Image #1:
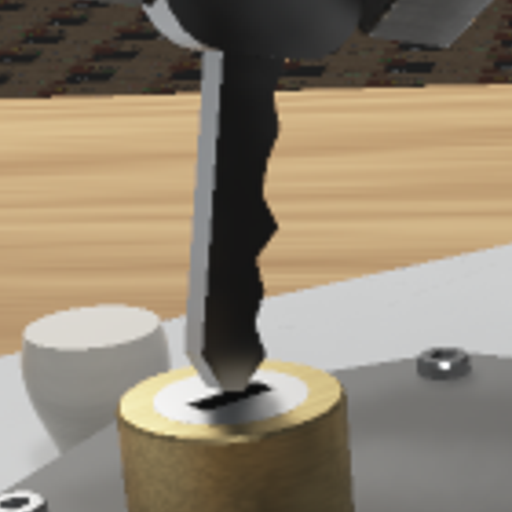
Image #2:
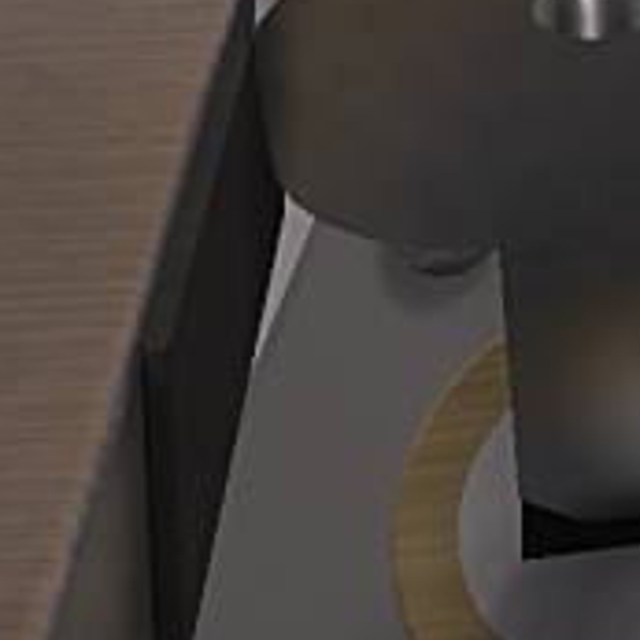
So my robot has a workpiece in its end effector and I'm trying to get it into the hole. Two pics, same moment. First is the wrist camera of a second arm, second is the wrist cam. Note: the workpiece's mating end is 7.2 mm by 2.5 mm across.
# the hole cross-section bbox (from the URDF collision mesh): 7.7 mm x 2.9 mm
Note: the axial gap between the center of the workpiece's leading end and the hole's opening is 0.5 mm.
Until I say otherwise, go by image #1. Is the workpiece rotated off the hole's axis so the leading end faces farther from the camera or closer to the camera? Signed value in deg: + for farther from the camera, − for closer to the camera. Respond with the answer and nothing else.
-12

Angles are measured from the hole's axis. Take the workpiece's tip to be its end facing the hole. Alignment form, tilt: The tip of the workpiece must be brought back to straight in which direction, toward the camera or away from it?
The tip must be brought back 12° away from the camera.

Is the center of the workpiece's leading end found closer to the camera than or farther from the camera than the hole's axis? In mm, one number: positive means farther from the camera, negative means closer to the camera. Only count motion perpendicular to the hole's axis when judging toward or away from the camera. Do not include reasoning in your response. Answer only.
1

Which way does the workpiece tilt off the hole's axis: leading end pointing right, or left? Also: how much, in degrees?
9 deg left

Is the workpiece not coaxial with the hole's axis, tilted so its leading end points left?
Yes
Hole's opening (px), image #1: (230, 396)
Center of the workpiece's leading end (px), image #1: (224, 388)
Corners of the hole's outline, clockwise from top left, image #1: (184, 405), (255, 381), (276, 388), (204, 413)
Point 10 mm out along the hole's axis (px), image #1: (220, 283)
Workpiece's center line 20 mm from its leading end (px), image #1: (241, 150)
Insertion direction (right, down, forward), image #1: [0.05, 0.91, 0.42]
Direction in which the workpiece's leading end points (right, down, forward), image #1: [-0.09, 0.98, 0.20]
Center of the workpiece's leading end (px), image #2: (606, 490)
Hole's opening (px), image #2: (609, 514)
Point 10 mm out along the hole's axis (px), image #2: (543, 447)
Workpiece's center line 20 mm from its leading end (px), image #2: (602, 291)
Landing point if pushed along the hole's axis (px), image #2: (609, 494)
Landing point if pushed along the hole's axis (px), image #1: (225, 394)

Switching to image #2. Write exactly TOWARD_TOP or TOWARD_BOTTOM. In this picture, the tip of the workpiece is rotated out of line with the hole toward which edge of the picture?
TOWARD_BOTTOM

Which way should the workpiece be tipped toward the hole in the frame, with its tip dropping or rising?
rising

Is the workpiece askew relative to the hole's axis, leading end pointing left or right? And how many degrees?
14 deg left
